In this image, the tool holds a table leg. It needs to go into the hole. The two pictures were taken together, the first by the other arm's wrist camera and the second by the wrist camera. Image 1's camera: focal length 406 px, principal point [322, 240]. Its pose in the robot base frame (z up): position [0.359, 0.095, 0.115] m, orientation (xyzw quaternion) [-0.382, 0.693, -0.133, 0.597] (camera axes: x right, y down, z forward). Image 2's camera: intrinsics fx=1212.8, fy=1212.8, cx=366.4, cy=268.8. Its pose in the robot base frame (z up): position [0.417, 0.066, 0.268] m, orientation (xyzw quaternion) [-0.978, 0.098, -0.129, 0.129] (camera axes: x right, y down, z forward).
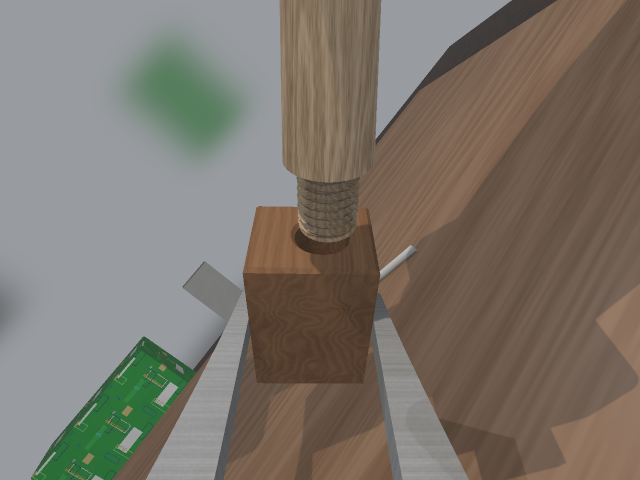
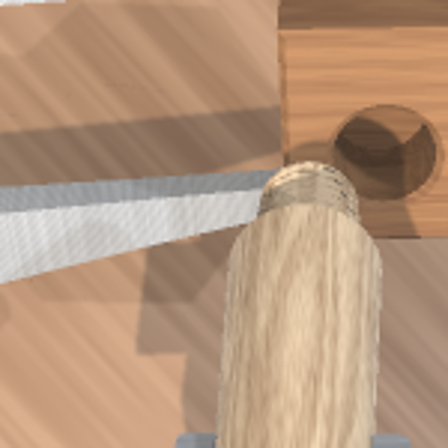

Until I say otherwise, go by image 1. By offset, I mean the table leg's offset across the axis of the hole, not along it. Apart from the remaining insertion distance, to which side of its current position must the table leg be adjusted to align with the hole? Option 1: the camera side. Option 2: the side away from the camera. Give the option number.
2
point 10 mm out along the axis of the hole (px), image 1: [323, 207]
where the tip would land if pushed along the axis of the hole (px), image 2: [309, 165]
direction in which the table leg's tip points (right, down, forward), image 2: [-0.01, -0.52, 0.85]
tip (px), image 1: [327, 225]
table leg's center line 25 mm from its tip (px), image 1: [328, 139]

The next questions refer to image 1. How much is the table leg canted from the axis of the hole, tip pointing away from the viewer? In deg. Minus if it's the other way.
2

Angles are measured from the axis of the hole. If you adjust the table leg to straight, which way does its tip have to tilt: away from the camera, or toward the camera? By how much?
Toward the camera, 2 degrees
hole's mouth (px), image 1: [322, 234]
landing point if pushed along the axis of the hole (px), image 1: [326, 260]
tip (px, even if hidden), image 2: [309, 204]
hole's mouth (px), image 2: [384, 159]
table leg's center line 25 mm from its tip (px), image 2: [303, 289]

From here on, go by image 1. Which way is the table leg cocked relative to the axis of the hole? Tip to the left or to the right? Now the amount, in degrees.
right, 1 deg

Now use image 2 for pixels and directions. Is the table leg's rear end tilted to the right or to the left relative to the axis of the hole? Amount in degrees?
left, 1 deg
